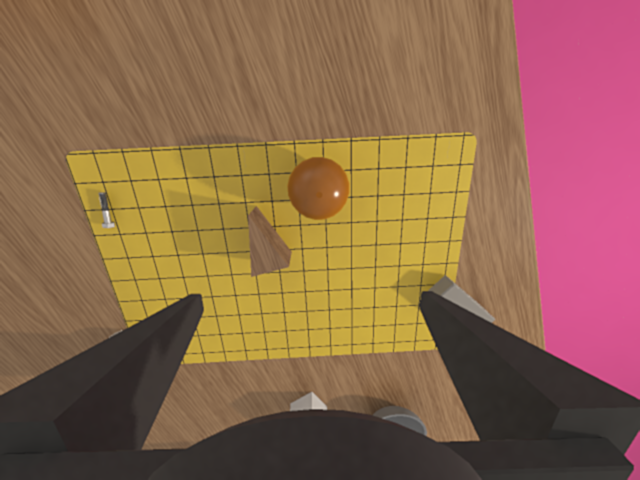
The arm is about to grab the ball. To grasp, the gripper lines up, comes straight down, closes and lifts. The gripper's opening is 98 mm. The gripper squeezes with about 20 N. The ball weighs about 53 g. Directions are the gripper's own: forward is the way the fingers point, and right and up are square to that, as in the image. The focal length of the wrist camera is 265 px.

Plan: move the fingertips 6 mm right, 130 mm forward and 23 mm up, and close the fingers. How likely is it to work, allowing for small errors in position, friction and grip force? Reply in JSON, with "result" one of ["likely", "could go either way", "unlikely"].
{"result": "likely"}

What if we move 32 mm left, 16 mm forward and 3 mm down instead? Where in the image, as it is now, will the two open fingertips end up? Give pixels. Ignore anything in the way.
[151, 290] and [345, 288]

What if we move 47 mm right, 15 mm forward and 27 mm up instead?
[308, 233] and [514, 232]
